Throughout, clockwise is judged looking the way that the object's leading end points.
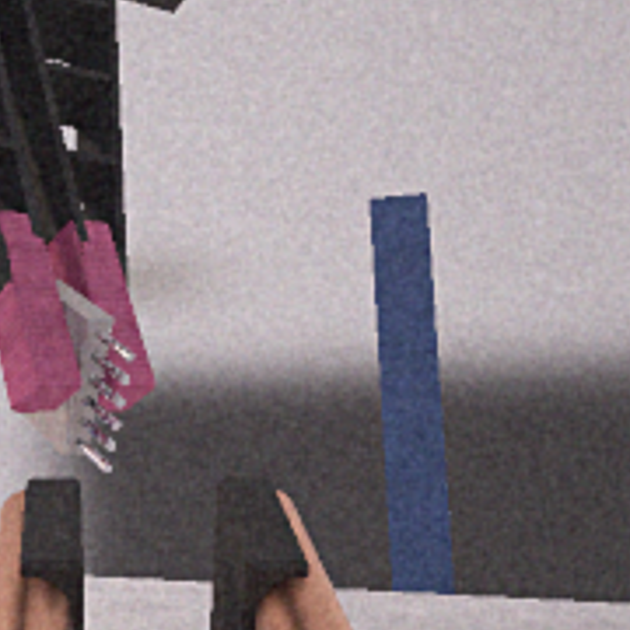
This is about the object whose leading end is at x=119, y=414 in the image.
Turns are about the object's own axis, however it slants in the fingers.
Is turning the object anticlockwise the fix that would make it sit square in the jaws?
Yes
